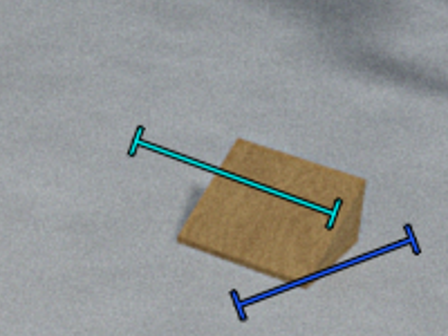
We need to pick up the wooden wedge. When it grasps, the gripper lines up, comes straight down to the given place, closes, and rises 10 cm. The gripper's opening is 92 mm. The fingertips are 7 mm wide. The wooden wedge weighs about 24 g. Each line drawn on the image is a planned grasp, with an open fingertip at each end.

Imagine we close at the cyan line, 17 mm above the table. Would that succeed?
No
